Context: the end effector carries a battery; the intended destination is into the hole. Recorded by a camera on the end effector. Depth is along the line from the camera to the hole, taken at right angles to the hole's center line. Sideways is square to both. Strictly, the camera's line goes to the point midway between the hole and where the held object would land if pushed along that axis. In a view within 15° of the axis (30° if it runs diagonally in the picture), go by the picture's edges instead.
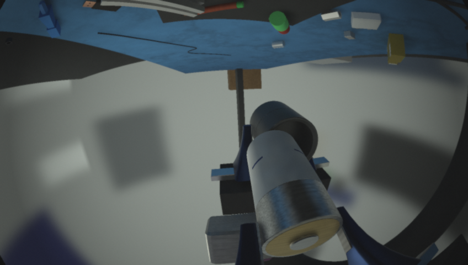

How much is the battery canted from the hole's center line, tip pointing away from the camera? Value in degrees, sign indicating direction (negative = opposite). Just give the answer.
-2
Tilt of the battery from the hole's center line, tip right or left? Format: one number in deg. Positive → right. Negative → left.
4
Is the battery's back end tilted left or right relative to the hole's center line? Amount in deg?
Left, 4°
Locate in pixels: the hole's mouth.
x=291, y=147
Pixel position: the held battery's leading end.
x=272, y=153
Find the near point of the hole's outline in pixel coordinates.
x=279, y=127
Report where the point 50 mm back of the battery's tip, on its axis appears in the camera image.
x=296, y=218
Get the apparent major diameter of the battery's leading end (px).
51 px
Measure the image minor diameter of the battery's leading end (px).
41 px
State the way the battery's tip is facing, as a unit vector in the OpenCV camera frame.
[-0.03, -0.45, 0.89]
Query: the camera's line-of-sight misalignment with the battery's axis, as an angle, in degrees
37°
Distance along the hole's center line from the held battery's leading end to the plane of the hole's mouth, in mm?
1.5 mm
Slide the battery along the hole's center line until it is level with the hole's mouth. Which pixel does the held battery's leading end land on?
x=271, y=151
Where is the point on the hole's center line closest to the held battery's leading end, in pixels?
x=292, y=148
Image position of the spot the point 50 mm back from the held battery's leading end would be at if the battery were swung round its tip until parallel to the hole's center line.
x=303, y=213
